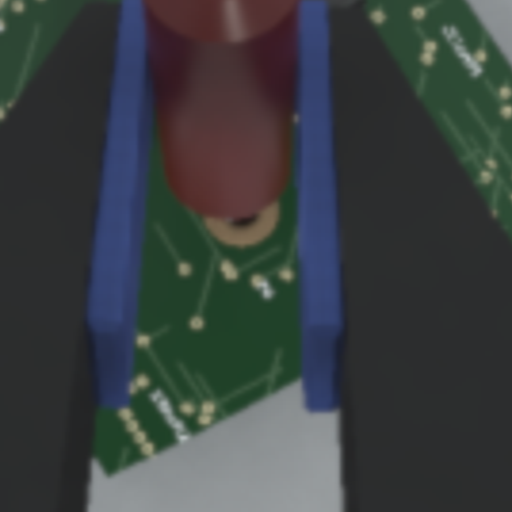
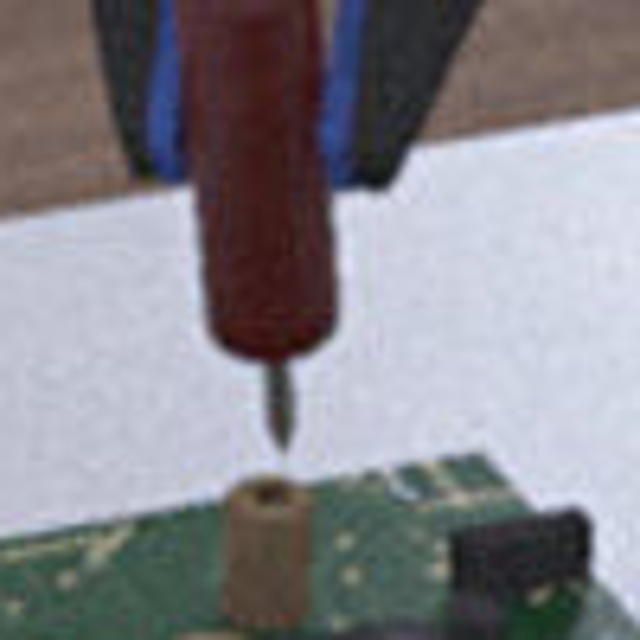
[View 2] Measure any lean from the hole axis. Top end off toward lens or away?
toward
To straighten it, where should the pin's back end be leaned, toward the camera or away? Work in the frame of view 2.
It should be leaned away from the camera.
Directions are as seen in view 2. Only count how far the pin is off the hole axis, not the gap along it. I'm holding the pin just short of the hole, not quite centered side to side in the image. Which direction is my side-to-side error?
Rightward.
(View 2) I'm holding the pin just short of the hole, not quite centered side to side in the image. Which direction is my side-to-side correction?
Leftward.
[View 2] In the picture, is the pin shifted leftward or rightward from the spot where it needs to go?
It's shifted rightward.
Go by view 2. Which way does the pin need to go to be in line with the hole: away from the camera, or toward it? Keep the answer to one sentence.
It needs to go toward the camera.
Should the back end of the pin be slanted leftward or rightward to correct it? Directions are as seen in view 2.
It should be slanted rightward.
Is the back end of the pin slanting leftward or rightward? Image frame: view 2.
It slants leftward.
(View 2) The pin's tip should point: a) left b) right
a
